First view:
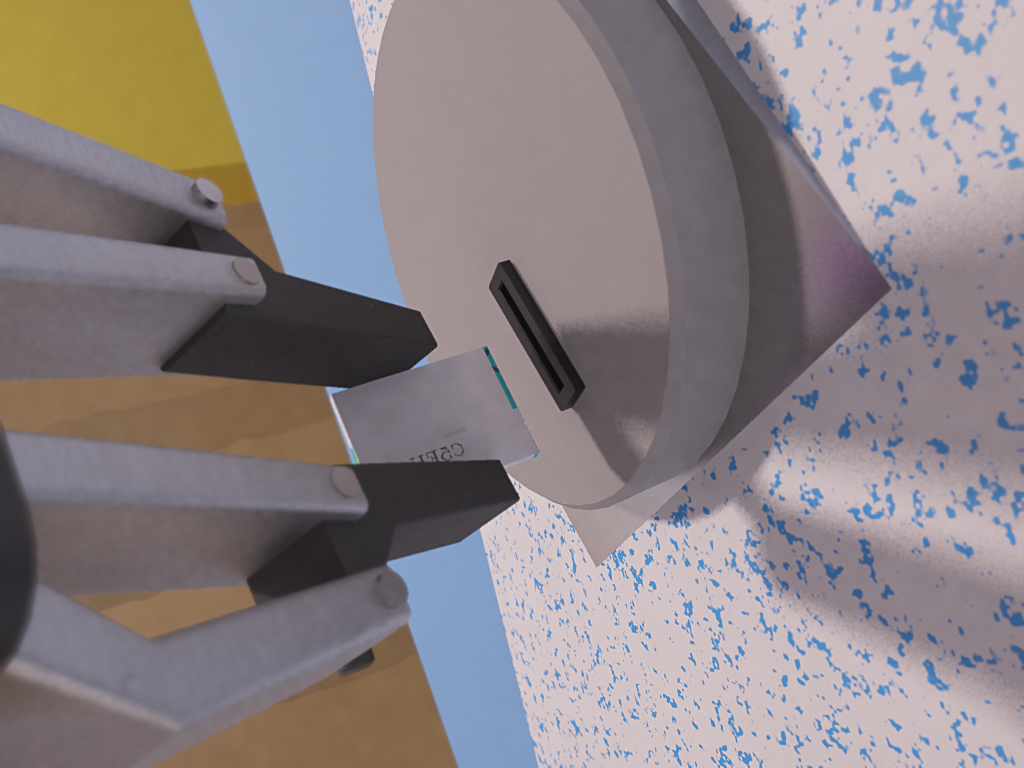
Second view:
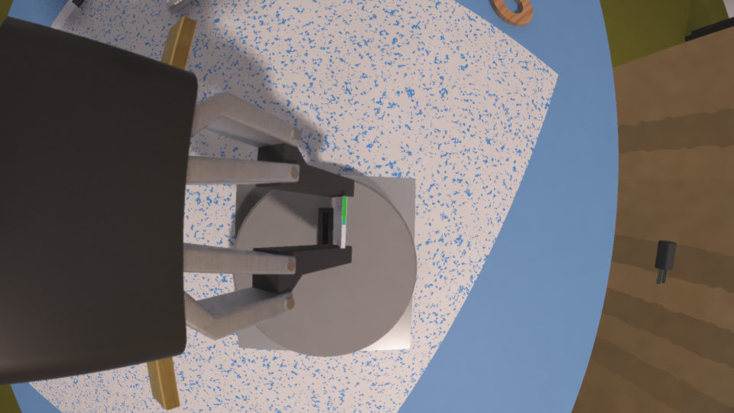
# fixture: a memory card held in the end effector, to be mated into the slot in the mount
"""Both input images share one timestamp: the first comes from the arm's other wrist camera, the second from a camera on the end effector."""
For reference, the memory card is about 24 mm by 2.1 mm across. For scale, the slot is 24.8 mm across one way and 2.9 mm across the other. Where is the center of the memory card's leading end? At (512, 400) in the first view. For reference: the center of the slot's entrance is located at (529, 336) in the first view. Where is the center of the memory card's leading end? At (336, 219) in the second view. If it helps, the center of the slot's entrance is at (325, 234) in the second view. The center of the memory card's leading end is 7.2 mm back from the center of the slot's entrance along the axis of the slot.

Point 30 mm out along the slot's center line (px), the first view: (388, 383)
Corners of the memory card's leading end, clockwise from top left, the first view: (487, 345), (540, 452), (537, 456), (485, 351)
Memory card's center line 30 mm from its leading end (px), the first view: (364, 450)
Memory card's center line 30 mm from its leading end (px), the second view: (343, 222)
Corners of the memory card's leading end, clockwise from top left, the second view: (335, 197), (339, 197), (337, 240), (333, 240)
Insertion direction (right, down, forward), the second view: [-0.14, 0.04, 0.99]
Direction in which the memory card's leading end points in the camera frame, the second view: [-0.20, -0.01, 0.98]
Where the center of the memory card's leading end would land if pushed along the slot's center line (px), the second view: (335, 219)
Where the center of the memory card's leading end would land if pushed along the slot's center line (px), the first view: (543, 388)

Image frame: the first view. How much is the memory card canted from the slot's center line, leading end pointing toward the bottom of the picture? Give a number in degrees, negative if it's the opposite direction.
+1

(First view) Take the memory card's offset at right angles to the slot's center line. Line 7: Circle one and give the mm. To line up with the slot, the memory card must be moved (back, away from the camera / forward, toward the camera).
Forward, toward the camera, 1.8 mm

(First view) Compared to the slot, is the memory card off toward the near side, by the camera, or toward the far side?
Toward the far side, 1.8 mm.

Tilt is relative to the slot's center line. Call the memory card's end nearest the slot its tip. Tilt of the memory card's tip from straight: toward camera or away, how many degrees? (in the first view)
Toward, 5°
